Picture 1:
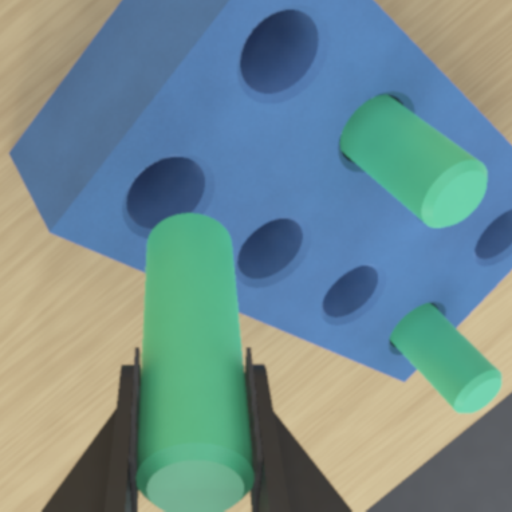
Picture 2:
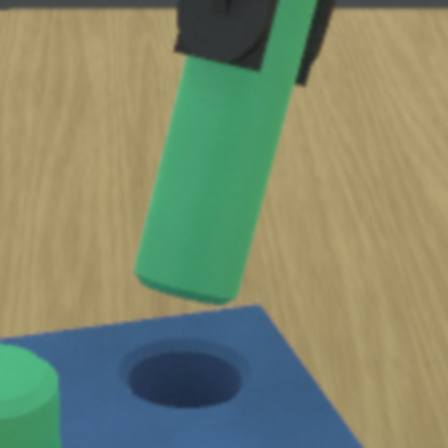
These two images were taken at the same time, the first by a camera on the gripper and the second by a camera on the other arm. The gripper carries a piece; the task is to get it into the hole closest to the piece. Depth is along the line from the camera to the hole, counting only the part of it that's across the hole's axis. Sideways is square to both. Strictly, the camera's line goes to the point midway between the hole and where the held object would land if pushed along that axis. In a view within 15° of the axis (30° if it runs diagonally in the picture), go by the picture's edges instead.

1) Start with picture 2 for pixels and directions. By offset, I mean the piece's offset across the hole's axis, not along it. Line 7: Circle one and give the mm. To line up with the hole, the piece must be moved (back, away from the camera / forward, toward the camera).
Forward, toward the camera, 2.8 mm
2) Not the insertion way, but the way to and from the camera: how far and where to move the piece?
2.8 mm closer to the camera
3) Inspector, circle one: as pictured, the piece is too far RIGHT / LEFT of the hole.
Left
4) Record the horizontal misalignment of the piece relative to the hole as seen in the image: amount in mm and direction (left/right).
1.0 mm left
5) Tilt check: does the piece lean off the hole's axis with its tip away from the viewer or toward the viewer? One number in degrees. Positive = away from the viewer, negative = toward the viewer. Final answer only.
-21
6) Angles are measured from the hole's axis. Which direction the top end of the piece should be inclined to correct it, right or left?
It should be inclined to the left.
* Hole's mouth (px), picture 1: [169, 197]
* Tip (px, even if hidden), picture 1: [189, 242]
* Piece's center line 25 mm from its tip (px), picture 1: [190, 312]
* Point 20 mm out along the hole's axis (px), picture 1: [202, 241]
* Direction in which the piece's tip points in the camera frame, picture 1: [-0.01, -0.58, 0.82]
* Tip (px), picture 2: [182, 293]
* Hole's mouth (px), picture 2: [185, 372]
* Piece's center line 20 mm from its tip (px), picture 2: [208, 193]
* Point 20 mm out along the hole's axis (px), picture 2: [188, 284]
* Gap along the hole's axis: 16.4 mm
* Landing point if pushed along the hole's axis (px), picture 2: [180, 364]
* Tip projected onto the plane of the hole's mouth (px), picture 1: [162, 206]
